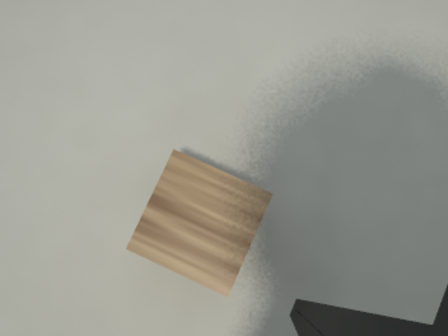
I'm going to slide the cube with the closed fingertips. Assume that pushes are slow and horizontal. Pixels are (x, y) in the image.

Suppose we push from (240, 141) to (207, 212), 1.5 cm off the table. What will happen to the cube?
It slides along with almost no turn.
